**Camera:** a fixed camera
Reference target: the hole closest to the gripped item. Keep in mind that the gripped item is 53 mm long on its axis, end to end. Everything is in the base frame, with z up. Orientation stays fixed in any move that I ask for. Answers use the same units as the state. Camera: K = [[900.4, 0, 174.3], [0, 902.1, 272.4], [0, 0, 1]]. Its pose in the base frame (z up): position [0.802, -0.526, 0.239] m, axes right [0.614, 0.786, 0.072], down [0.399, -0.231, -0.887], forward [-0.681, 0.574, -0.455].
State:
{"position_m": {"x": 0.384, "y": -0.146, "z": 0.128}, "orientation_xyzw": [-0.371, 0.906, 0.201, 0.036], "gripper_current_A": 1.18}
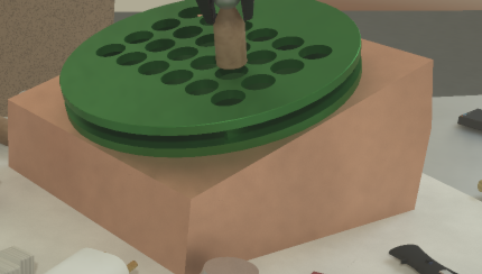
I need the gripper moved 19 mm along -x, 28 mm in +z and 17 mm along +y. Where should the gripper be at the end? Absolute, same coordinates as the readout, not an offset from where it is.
{"x": 0.365, "y": -0.129, "z": 0.156}
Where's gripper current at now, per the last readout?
1.18 A
